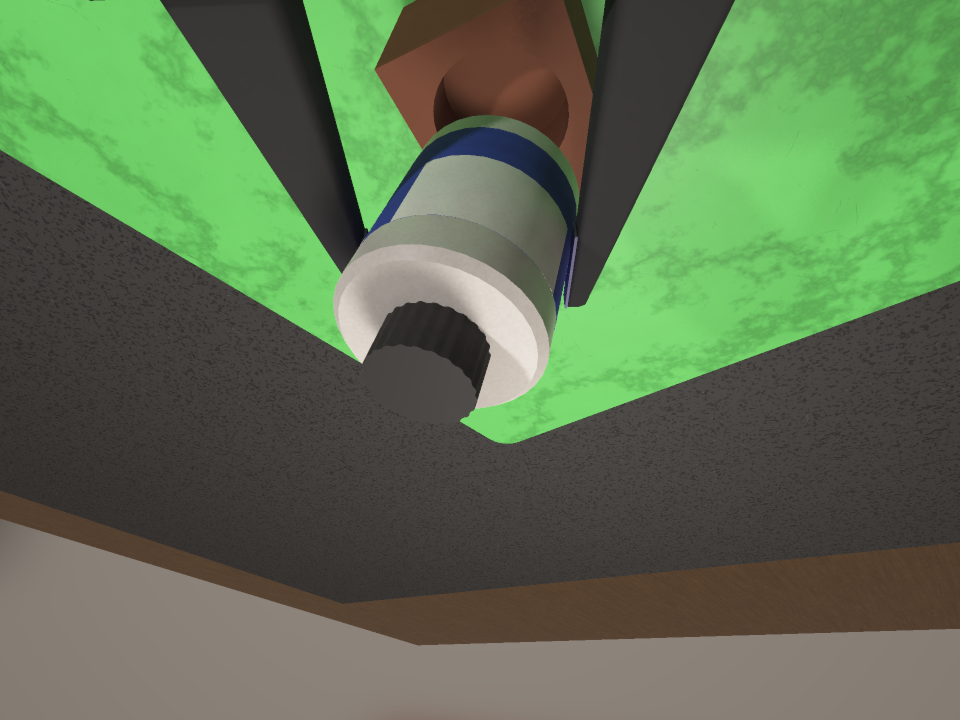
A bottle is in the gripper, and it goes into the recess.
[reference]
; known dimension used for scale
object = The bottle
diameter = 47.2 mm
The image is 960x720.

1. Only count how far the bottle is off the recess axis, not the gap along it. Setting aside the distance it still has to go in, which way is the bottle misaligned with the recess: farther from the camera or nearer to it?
Nearer
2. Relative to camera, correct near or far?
Far
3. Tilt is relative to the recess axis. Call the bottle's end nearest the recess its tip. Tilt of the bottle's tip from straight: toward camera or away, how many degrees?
Away, 4°
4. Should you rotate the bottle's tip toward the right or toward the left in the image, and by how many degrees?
Toward the left, 8°
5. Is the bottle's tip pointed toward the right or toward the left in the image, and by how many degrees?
Toward the right, 8°
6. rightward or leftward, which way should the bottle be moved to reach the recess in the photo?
leftward
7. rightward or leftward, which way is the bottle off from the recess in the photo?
rightward
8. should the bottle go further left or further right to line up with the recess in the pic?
further left
